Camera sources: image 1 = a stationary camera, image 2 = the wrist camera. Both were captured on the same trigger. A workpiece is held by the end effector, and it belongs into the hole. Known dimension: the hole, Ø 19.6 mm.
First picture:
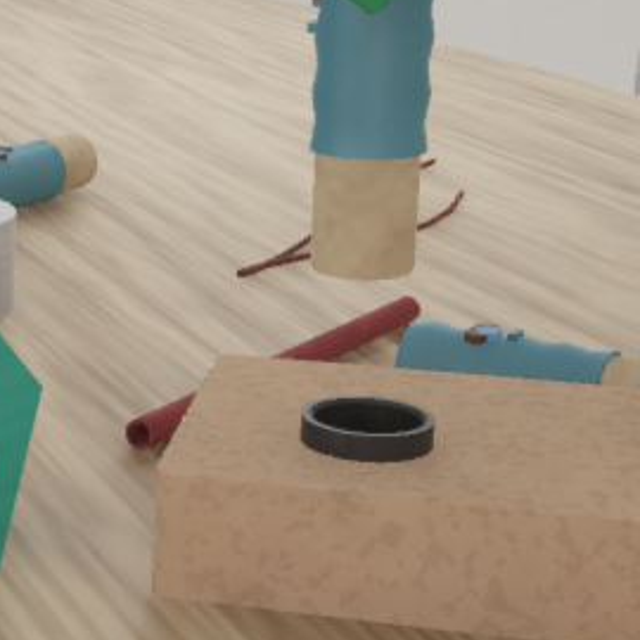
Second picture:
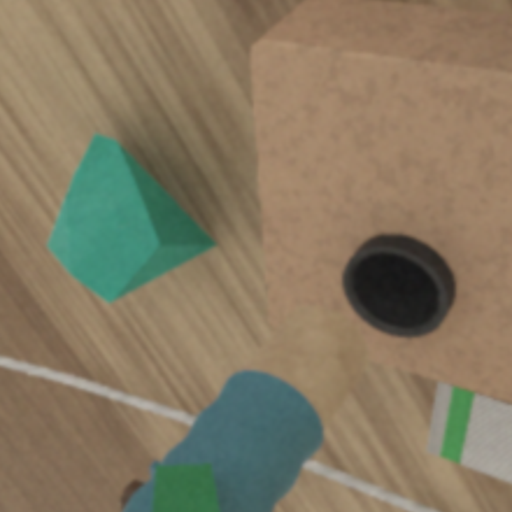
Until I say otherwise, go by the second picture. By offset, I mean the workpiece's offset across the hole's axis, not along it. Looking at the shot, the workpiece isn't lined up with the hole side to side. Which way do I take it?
Right

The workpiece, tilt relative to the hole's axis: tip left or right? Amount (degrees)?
Right, 1.0 degrees

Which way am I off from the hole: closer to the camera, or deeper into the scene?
Closer to the camera.

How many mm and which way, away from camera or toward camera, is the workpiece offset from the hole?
3.9 mm toward the camera.

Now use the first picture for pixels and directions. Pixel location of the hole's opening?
[367, 415]

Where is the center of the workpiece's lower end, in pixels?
[361, 268]

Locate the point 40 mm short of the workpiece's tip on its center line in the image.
[373, 47]

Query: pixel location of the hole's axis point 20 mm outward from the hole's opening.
[375, 309]

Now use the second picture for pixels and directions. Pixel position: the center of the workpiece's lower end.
[326, 342]

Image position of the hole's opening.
[393, 293]

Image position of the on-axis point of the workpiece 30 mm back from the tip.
[249, 444]

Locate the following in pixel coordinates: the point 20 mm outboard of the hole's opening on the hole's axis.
[354, 350]

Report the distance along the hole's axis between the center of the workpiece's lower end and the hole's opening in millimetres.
25.9 mm

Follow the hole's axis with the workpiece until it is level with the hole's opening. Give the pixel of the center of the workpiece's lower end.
[379, 267]

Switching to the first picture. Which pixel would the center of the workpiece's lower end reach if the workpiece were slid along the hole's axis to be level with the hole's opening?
[352, 404]
